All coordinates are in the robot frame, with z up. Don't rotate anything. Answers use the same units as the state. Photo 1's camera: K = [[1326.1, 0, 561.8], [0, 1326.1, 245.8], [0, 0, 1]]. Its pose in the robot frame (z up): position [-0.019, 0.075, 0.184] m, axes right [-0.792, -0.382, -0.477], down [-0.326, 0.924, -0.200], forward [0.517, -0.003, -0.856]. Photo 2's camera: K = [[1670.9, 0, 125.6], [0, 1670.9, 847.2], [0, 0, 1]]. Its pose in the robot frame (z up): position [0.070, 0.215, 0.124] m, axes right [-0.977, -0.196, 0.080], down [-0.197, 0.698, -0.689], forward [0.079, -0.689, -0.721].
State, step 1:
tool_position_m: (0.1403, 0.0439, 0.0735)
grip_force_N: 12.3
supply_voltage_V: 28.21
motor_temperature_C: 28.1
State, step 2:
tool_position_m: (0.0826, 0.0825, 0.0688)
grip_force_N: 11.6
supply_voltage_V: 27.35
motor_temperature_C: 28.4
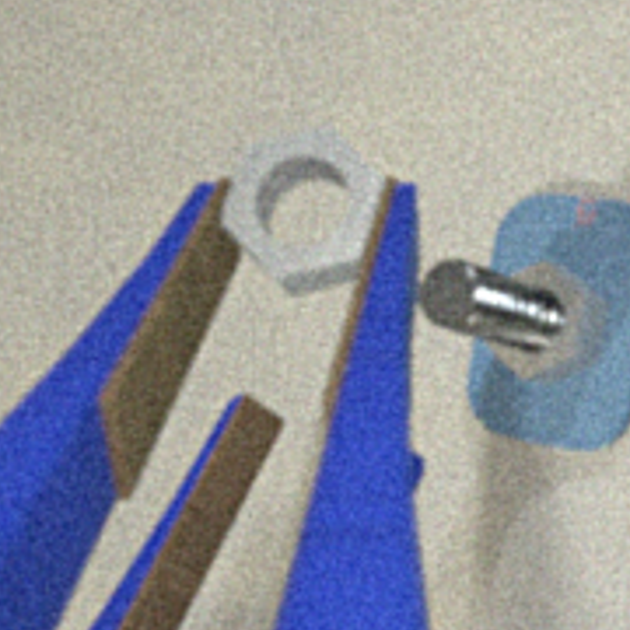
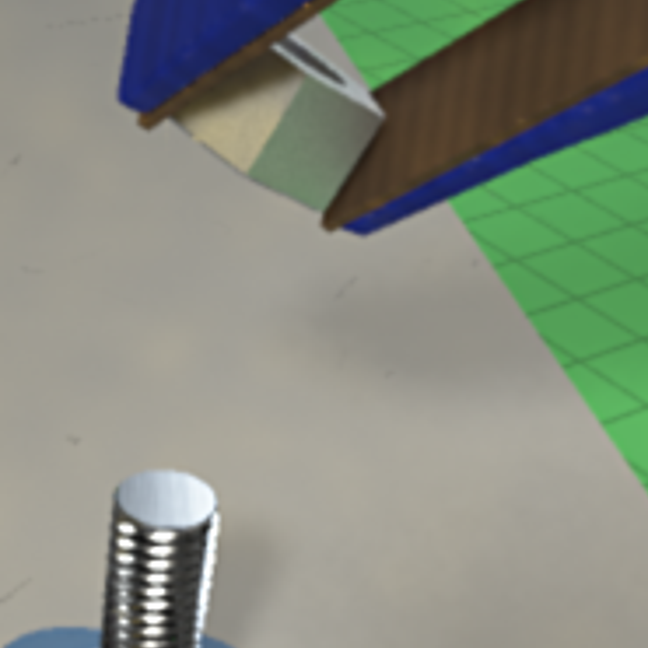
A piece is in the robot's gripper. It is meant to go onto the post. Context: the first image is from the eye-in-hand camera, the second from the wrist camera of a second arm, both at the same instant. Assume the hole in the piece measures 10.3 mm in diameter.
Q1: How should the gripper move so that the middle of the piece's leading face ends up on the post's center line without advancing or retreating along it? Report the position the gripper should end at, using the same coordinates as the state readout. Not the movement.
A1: (0.0841, 0.0859, 0.0688)
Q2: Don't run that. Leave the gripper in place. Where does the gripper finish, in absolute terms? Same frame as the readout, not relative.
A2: (0.0826, 0.0825, 0.0688)
